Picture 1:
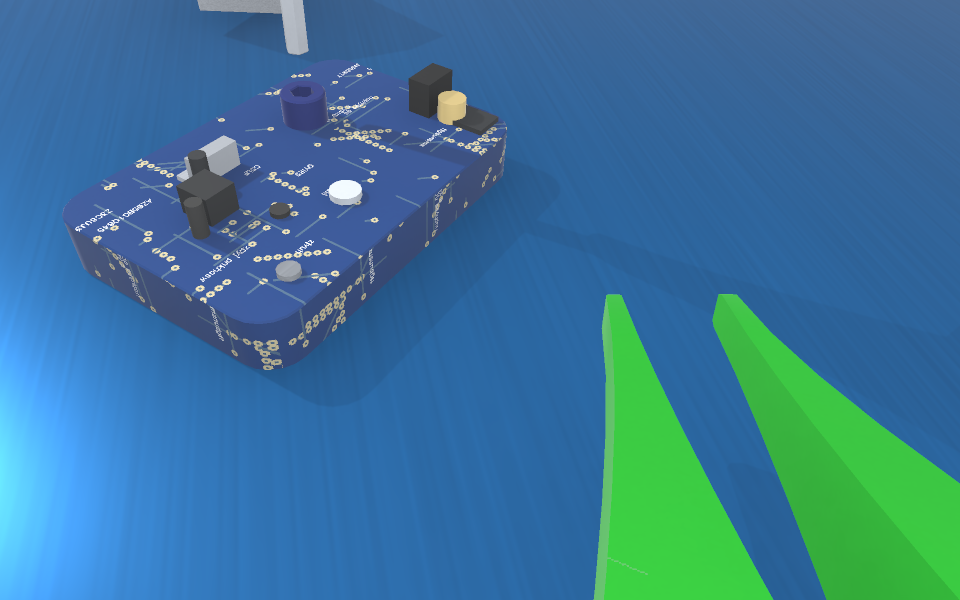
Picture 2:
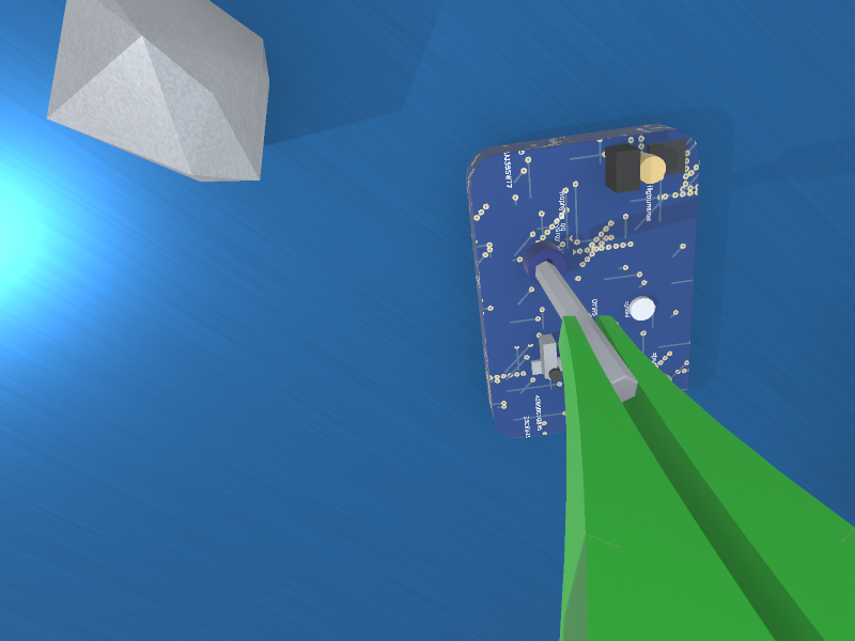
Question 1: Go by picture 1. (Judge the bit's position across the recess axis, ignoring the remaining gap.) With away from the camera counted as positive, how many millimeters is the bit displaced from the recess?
3.6 mm

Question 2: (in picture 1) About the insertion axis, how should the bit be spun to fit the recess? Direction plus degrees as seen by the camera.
CCW 8°

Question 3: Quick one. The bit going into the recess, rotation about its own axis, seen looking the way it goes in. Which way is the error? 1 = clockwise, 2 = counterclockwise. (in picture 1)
1

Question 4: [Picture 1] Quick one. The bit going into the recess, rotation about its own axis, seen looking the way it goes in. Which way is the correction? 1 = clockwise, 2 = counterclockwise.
2
